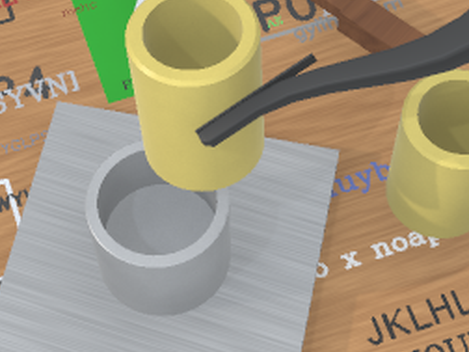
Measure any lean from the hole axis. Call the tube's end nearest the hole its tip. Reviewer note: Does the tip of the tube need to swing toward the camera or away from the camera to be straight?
The tip needs to swing 6° away from the camera.
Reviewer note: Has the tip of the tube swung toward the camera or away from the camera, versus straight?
The tip has swung 6° toward the camera.
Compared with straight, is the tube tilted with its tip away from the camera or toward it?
It's tilted with its tip toward the camera.
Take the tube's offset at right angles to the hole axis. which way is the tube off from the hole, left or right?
right
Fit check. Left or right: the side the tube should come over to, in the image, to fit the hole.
Left
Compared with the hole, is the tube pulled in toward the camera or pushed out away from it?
Pushed out
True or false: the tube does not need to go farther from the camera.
True
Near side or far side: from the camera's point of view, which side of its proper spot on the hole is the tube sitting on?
Far side
